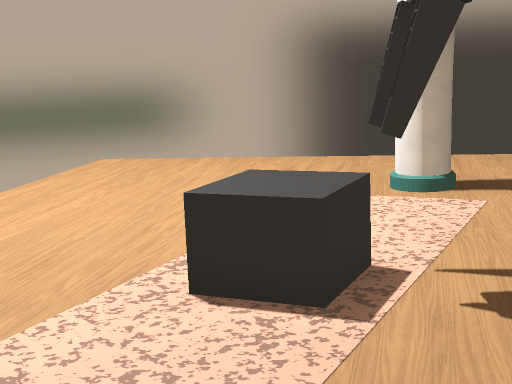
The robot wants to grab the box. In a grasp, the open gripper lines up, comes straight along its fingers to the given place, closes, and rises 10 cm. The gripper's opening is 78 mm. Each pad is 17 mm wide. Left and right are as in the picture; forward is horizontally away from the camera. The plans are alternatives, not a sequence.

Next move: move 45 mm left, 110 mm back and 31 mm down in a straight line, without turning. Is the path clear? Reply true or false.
true

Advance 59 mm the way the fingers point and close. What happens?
It slips out as the fingers close.

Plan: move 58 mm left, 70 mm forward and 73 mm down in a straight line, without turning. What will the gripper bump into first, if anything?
The box

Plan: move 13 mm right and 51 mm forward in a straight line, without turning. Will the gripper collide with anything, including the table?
No.
